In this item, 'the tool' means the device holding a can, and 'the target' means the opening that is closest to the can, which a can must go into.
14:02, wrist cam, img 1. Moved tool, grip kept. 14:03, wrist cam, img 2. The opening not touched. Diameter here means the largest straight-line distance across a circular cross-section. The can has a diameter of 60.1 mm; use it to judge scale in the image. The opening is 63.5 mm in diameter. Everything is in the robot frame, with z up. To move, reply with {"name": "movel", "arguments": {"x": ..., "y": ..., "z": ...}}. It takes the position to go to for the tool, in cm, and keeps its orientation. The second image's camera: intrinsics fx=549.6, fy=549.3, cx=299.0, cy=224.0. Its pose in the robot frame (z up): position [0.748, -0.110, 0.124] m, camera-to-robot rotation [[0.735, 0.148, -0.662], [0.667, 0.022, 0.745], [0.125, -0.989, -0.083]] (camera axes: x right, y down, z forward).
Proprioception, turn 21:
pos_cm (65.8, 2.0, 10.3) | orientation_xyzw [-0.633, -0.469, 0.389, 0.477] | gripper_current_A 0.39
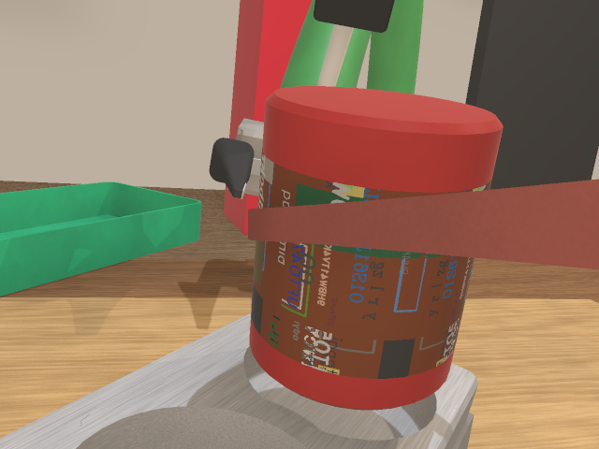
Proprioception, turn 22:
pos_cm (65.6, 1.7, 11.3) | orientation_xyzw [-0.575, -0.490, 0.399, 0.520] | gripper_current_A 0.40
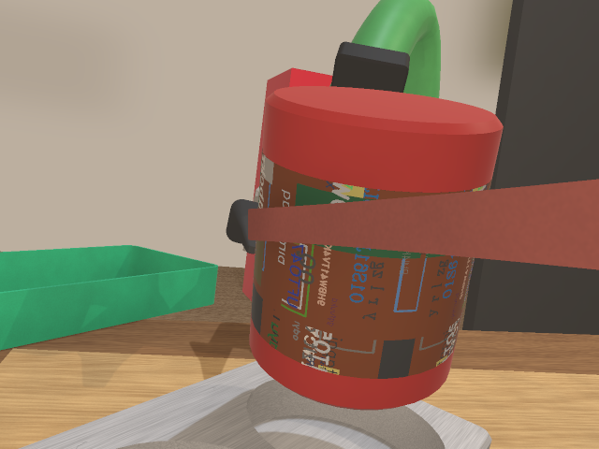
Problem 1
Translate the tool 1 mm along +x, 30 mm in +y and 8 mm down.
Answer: {"name": "movel", "arguments": {"x": 65.7, "y": 4.7, "z": 10.5}}

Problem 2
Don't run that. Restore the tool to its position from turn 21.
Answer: {"name": "movel", "arguments": {"x": 65.8, "y": 2.0, "z": 10.3}}

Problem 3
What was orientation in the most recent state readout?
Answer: [-0.575, -0.490, 0.399, 0.520]
